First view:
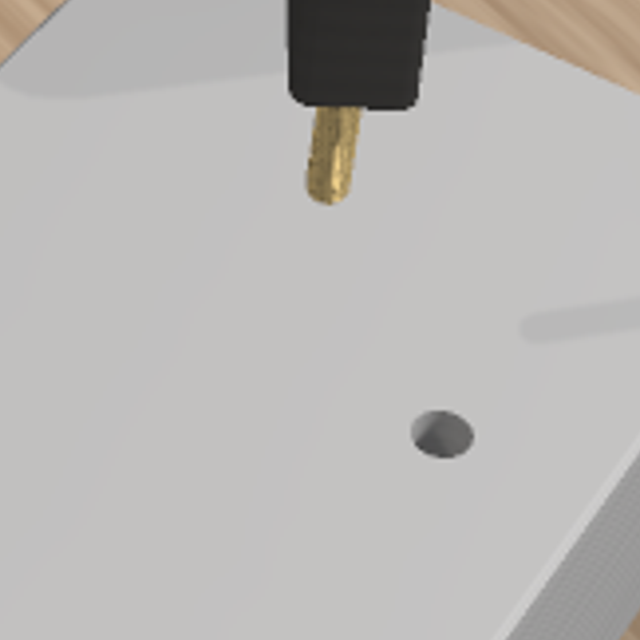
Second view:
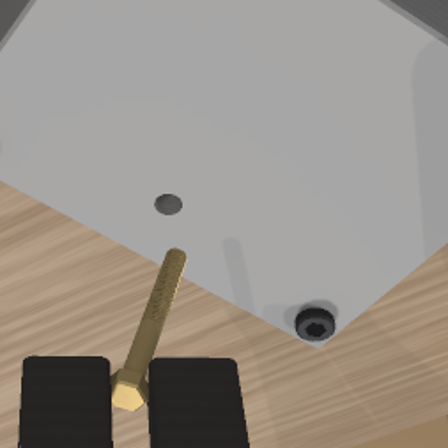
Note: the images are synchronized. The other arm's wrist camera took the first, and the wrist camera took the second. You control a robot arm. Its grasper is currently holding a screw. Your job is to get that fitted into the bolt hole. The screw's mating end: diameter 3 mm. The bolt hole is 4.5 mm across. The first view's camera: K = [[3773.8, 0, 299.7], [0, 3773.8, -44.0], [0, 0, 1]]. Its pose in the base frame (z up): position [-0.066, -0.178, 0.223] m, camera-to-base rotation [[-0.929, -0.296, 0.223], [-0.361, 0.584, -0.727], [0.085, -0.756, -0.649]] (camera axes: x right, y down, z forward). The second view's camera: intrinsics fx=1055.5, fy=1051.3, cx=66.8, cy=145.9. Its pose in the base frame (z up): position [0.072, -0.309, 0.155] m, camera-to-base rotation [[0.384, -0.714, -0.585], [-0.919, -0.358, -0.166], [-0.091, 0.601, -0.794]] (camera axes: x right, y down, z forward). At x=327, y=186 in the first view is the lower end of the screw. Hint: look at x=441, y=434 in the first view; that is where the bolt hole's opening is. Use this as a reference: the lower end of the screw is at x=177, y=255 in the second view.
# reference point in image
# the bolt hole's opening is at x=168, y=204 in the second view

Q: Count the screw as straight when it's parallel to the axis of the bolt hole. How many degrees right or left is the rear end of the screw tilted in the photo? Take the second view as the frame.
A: 13° left.

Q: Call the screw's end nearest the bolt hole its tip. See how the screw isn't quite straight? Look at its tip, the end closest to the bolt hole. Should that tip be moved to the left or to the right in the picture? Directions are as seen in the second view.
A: Left

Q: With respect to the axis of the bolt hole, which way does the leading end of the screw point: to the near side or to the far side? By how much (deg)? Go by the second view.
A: Far side, 1 degree

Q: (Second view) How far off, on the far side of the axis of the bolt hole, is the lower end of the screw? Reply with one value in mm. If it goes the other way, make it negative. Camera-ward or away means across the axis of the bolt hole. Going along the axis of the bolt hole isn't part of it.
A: -10.0

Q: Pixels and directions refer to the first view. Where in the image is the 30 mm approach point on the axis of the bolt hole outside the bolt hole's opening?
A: x=492, y=123

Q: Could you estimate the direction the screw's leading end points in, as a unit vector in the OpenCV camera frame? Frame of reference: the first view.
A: [-0.07, 0.59, 0.80]

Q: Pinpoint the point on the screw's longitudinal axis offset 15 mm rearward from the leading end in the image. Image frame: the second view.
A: x=148, y=332

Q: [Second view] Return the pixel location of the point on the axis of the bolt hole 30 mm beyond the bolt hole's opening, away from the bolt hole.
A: x=165, y=346

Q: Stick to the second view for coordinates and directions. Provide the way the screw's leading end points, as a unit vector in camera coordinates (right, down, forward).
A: [0.31, -0.56, 0.77]

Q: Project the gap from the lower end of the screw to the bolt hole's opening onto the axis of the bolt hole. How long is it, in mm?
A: 22.7 mm

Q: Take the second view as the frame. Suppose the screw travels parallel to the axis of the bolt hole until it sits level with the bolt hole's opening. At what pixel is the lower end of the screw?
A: x=178, y=154

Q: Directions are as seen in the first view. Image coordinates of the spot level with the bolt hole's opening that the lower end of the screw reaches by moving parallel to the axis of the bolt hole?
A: x=298, y=418

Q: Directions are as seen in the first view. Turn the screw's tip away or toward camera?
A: toward

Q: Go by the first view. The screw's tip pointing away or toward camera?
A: away
